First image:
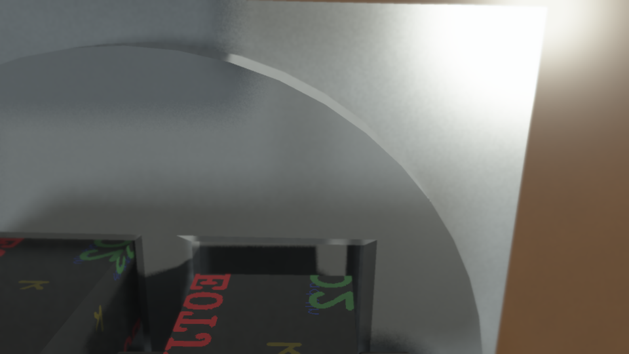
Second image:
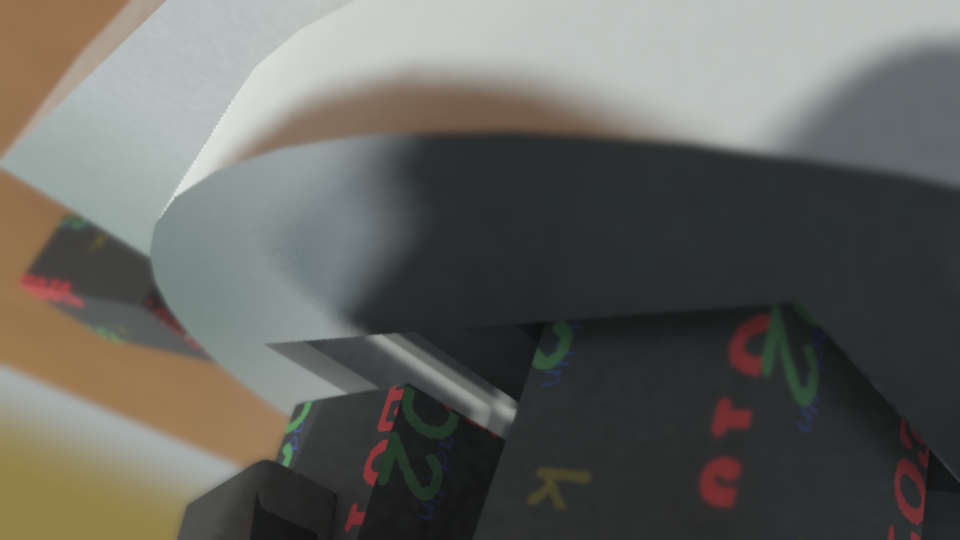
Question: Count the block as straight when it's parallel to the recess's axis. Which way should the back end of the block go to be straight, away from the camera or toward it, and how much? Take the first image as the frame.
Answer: Toward the camera, 6.6 degrees.
